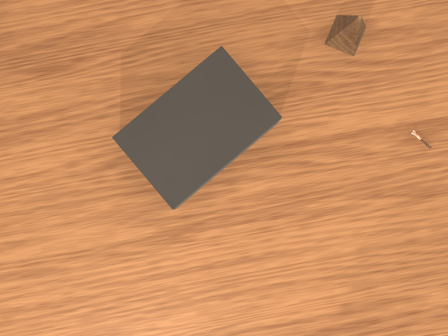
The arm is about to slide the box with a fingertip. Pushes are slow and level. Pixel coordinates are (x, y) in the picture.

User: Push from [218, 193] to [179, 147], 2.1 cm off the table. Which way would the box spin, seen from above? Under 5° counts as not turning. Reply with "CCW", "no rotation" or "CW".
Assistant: CW
